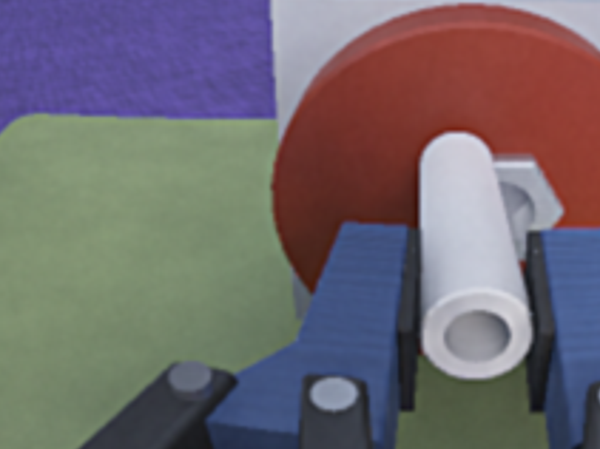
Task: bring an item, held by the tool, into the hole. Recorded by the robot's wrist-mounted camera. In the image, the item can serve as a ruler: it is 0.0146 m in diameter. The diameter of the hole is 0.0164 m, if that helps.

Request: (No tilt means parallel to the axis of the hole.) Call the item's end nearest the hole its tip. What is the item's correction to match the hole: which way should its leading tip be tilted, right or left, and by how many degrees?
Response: Right, 2 degrees

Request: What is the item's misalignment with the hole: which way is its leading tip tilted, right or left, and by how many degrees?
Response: Left, 2 degrees

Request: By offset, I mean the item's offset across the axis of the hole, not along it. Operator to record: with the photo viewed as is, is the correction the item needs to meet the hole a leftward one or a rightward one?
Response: Rightward

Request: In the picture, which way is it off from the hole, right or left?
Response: left

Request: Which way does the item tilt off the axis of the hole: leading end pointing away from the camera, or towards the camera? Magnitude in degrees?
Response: away, 6°

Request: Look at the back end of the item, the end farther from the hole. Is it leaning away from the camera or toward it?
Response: Toward it

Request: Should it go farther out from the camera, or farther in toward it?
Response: Farther out from the camera, 13 mm.

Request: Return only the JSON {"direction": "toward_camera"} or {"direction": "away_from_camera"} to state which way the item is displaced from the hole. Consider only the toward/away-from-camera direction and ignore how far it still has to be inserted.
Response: {"direction": "toward_camera"}

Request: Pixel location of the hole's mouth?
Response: (497, 214)

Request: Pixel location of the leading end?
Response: (456, 166)

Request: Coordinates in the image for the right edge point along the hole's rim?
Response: (535, 210)

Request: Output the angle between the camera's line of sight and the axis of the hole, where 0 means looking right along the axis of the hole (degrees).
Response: 32°

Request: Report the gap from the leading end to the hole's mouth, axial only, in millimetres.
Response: 1 mm

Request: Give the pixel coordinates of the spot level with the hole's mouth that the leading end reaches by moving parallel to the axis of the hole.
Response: (456, 164)
